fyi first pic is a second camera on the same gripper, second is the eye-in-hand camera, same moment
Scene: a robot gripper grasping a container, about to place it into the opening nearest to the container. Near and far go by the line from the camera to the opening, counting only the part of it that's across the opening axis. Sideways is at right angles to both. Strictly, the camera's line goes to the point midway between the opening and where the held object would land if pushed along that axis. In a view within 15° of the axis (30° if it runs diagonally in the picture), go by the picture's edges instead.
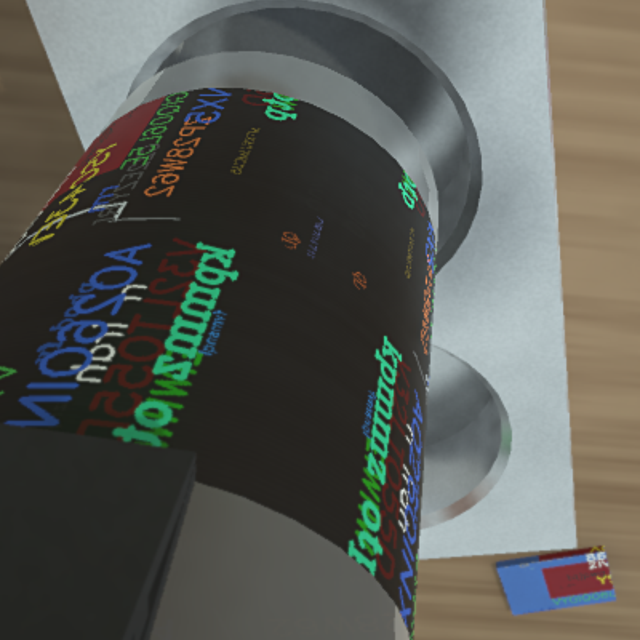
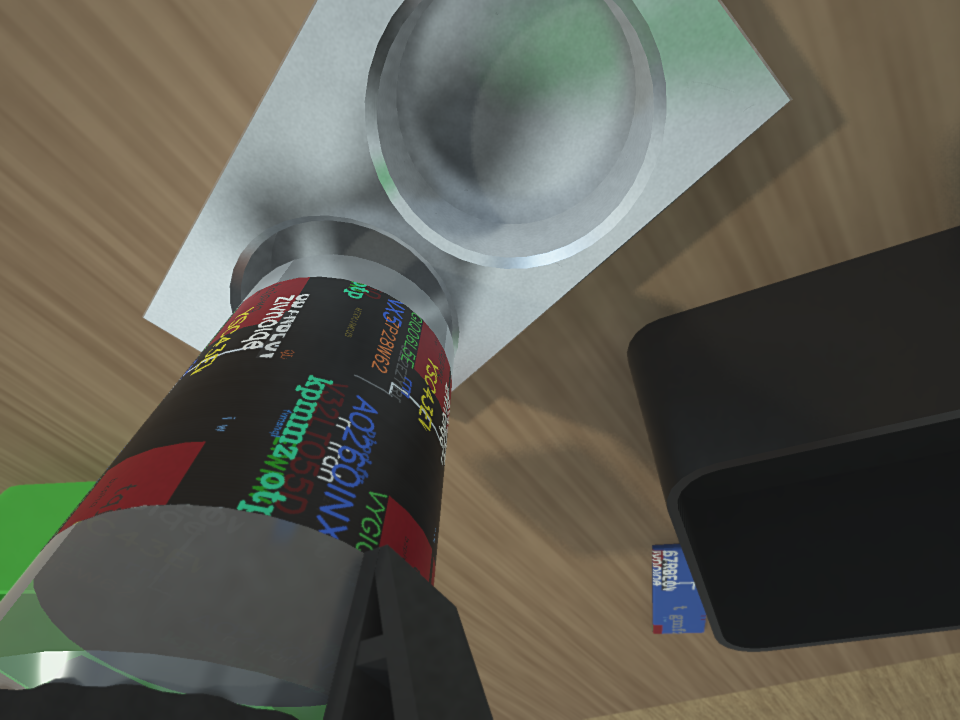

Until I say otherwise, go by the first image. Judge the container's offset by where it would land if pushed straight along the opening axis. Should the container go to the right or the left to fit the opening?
It should go to the right.
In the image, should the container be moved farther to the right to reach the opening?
Yes
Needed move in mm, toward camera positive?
1.9 mm
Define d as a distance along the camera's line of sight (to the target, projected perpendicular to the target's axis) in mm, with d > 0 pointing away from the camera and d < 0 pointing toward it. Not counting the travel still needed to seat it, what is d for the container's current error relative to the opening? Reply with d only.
1.9
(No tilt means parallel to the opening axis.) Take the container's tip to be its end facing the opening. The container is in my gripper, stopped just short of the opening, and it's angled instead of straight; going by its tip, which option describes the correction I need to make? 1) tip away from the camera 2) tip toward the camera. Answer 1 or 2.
1
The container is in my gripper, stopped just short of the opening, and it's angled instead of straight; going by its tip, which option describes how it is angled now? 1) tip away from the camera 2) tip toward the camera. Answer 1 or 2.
2
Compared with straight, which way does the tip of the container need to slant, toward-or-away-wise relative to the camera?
Away from the camera
